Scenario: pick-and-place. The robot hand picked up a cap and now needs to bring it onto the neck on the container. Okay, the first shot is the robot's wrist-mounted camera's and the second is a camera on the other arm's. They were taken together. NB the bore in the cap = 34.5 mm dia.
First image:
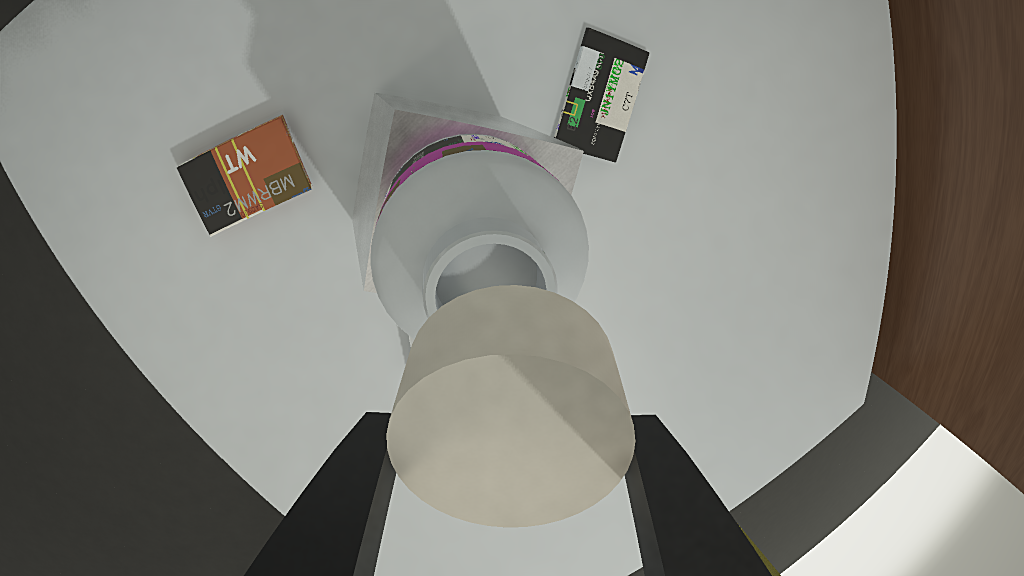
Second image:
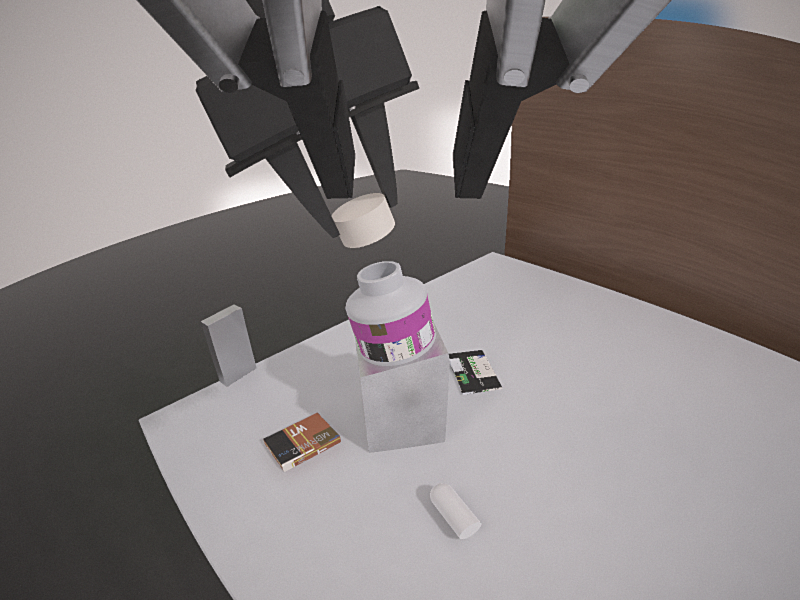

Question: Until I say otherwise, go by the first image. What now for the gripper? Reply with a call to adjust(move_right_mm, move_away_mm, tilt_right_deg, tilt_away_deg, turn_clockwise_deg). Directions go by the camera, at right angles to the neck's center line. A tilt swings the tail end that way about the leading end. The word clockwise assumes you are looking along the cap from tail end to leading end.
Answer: adjust(0.5, -2.0, 10, -1, 0)
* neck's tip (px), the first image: (491, 296)
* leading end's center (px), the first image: (511, 376)
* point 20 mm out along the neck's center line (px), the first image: (503, 338)
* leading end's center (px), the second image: (368, 232)
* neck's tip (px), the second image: (378, 271)
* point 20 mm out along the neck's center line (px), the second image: (371, 246)
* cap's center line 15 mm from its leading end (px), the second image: (360, 213)
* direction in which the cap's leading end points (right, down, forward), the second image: [0.33, 0.76, 0.56]
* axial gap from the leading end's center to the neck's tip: 31.4 mm
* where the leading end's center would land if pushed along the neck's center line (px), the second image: (379, 271)
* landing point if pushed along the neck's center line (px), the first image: (491, 304)
